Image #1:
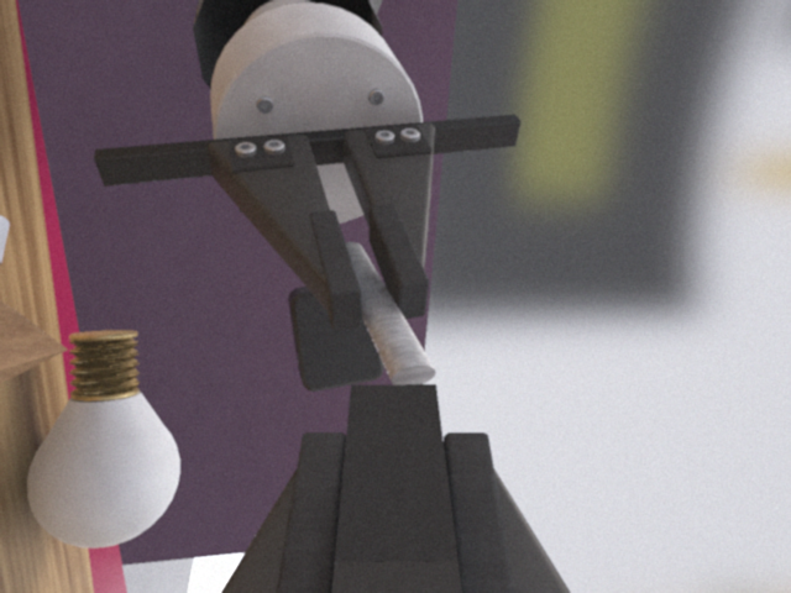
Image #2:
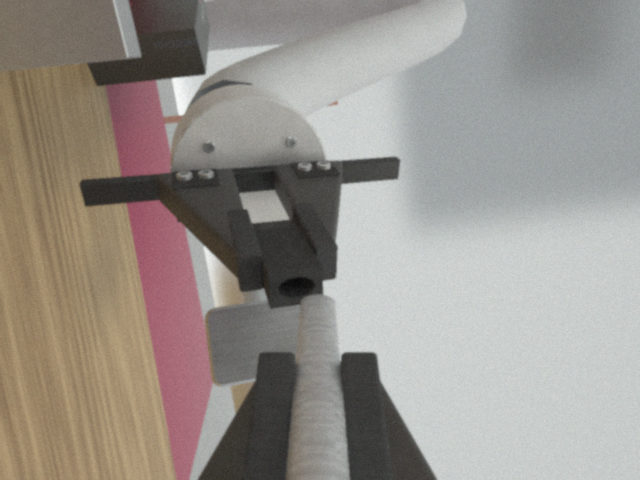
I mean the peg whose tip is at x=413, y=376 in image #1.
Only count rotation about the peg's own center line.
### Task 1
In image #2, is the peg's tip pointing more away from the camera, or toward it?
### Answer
Away
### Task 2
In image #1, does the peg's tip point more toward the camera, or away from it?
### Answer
Toward
